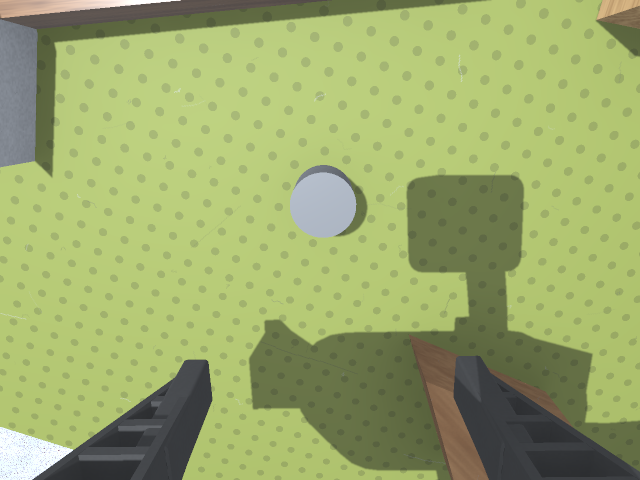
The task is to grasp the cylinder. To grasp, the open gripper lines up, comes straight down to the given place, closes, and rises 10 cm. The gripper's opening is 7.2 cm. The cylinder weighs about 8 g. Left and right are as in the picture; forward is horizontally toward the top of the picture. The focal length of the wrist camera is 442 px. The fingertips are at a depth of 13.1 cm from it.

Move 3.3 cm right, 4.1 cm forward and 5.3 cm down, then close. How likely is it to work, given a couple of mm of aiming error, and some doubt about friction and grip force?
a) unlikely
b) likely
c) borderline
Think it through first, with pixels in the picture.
Open fingertips: [323, 207] and [512, 203]
Their height above the table: 0.5 cm
Way in: a finger hits the cylinder at [303, 199].
Answer: a

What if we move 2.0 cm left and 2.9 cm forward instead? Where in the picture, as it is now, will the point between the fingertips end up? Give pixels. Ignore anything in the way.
[260, 287]
